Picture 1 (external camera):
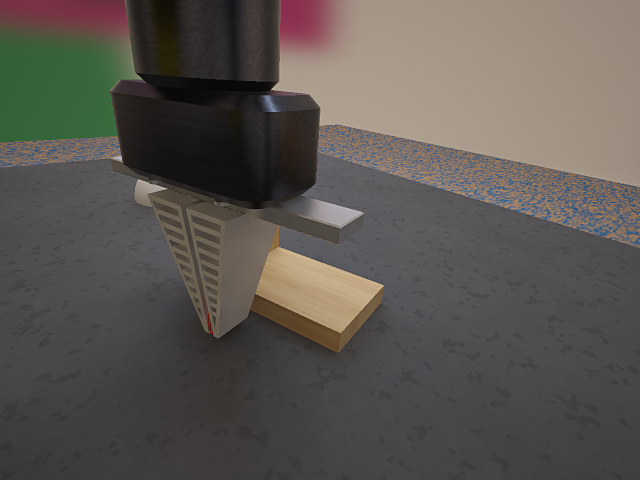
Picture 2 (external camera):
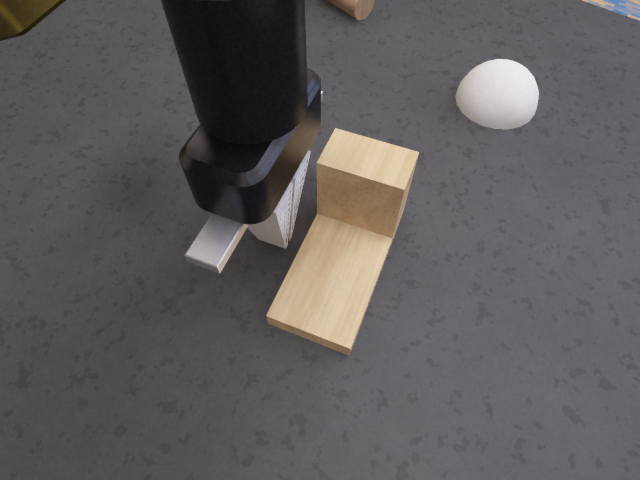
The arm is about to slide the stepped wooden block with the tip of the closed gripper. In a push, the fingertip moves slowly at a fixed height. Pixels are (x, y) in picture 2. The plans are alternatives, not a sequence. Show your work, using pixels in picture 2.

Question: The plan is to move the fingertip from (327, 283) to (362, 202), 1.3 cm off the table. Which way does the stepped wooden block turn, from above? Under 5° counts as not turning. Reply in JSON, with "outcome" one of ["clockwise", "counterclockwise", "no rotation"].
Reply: Center of mass: (353, 220)
The line of the push goes through the center of mass.
That leaves almost no lever to turn it.
Answer: {"outcome": "no rotation"}

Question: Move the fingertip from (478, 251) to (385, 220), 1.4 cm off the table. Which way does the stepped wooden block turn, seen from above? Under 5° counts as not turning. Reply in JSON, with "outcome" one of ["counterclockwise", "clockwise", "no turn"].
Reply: Center of mass: (353, 220)
Looking along the push, its line passes 1.1 cm right of the center of mass.
Pushing on the right turns it counterclockwise.
Answer: {"outcome": "counterclockwise"}

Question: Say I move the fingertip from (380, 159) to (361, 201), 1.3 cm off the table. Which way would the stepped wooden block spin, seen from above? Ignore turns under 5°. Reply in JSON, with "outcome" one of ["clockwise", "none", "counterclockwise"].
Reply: Center of mass: (353, 220)
Looking along the push, its line passes 0.2 cm right of the center of mass.
That leaves almost no lever to turn it.
Answer: {"outcome": "none"}

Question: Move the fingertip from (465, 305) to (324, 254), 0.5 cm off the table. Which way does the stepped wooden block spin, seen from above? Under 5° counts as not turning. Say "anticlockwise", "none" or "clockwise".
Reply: Center of mass: (353, 220)
Looking along the push, its line passes 1.8 cm left of the center of mass.
Pushing on the left turns it clockwise.
Answer: clockwise

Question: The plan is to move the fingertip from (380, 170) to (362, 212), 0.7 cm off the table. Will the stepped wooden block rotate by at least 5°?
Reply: Center of mass: (353, 220)
Looking along the push, its line passes 0.1 cm left of the center of mass.
That leaves almost no lever to turn it.
Answer: No
